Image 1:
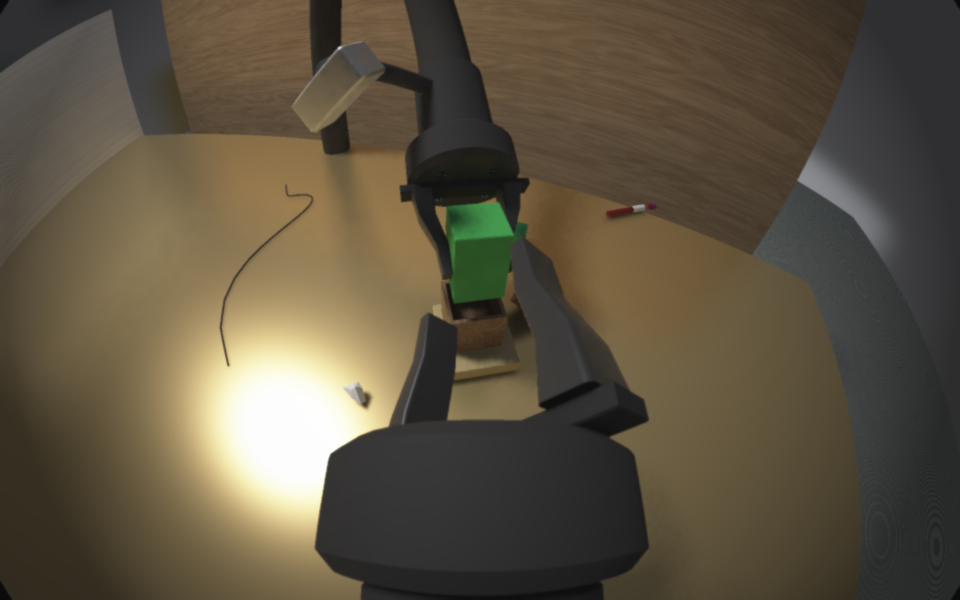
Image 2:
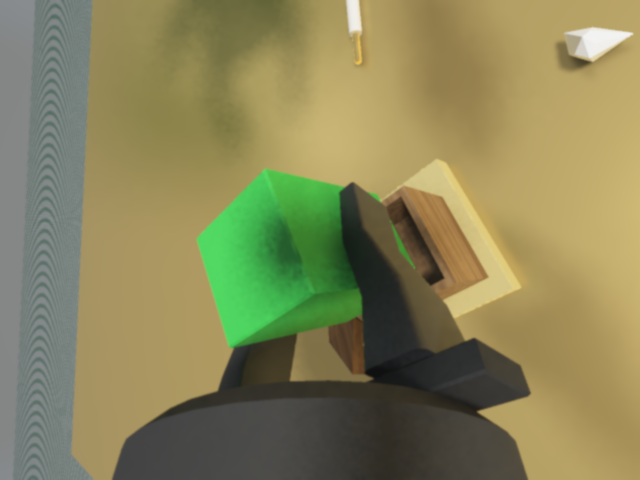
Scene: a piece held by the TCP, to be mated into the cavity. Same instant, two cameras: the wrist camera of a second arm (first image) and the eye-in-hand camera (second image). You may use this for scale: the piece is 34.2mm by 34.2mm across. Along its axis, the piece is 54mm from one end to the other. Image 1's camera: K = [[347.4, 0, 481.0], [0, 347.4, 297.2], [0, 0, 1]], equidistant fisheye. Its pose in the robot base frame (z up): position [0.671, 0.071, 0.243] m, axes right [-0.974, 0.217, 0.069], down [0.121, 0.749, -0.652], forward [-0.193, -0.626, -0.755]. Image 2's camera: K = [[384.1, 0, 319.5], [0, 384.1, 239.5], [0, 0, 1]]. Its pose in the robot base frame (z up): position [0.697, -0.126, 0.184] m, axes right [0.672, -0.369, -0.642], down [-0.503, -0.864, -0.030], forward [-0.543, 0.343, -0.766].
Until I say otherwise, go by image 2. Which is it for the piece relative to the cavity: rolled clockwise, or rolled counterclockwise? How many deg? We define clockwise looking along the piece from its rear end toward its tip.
0°

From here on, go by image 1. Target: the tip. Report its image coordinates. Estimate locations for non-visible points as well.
[474, 282]

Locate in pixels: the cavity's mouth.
[472, 298]

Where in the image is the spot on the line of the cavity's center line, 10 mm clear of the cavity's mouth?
[473, 289]

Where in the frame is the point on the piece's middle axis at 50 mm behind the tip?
[478, 225]

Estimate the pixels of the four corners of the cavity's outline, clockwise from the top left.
[445, 283], [490, 278], [502, 313], [453, 320]

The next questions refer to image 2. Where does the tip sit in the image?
[362, 259]

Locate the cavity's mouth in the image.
[385, 258]

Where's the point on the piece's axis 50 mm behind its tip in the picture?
[257, 261]

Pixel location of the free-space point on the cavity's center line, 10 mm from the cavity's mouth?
[372, 258]

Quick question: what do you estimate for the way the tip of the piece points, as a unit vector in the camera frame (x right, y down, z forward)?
[0.64, 0.03, 0.77]

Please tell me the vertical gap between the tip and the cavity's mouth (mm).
17 mm

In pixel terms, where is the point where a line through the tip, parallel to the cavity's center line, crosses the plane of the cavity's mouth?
[385, 259]

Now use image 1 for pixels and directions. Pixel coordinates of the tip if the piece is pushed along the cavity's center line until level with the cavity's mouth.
[472, 297]

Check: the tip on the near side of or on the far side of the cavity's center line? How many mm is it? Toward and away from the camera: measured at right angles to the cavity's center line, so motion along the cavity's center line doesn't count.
0 mm
